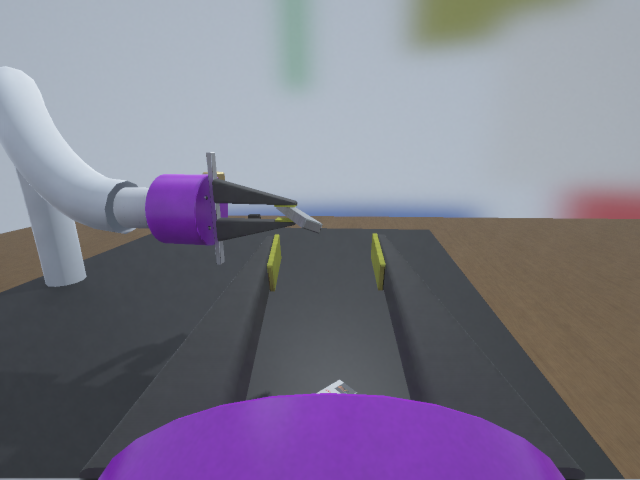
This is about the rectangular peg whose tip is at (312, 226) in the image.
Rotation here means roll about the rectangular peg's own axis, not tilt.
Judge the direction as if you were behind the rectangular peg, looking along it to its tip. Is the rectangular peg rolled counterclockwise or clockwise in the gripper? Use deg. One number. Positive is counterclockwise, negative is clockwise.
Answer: 24

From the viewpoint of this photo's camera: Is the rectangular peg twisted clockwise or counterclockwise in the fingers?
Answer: Clockwise

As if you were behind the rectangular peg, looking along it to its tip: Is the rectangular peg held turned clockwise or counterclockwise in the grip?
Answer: Counterclockwise

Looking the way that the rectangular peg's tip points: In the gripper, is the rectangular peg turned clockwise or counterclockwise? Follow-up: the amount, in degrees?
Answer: 24° counterclockwise
